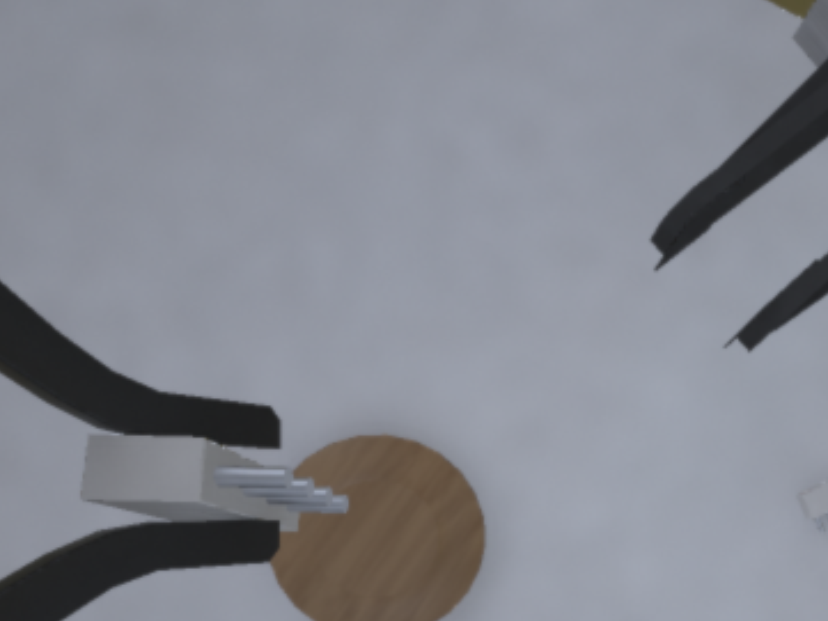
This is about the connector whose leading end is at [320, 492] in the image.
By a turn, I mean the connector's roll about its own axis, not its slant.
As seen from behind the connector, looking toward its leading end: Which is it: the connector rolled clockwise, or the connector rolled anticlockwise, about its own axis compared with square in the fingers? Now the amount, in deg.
10° anticlockwise
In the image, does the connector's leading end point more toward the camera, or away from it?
toward
